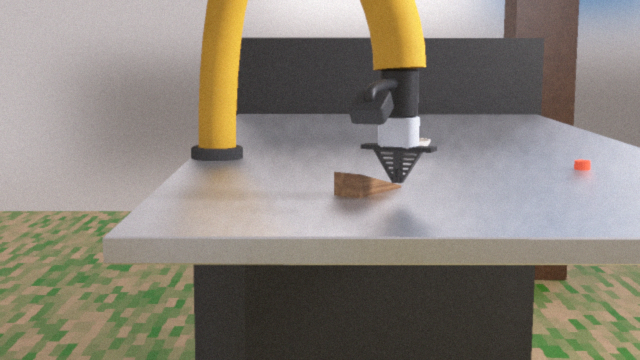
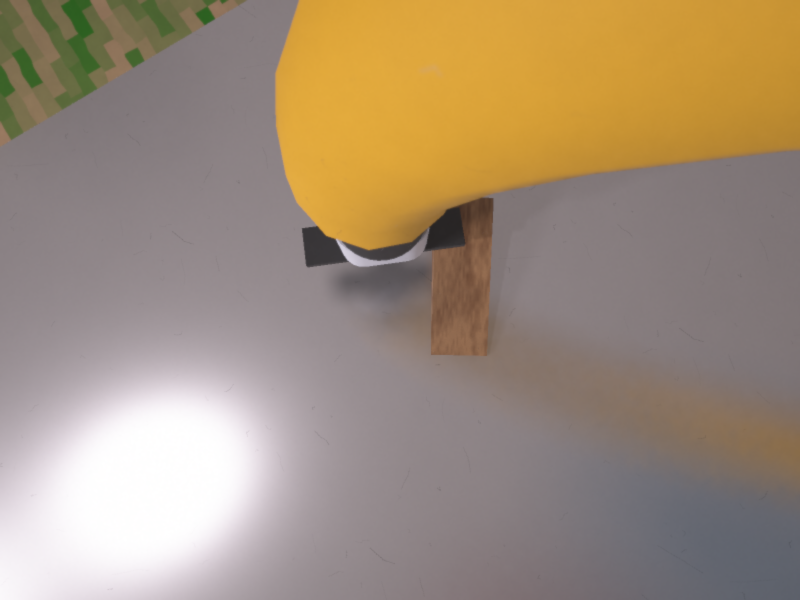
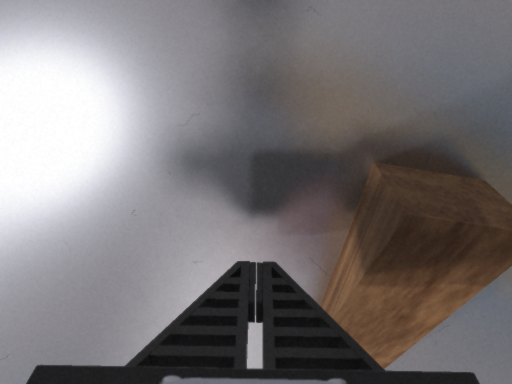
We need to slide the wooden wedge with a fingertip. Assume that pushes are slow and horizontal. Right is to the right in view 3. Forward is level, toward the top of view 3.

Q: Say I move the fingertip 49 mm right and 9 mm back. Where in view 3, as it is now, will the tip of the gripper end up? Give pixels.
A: [394, 290]

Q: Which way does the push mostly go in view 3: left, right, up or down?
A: right

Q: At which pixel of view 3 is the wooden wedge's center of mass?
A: [398, 276]

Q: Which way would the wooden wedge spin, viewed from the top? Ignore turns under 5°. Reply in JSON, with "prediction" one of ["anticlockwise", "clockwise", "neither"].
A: {"prediction": "neither"}

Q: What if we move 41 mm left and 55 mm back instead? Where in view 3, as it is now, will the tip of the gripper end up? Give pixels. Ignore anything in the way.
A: [158, 368]

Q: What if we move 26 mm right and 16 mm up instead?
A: [339, 309]
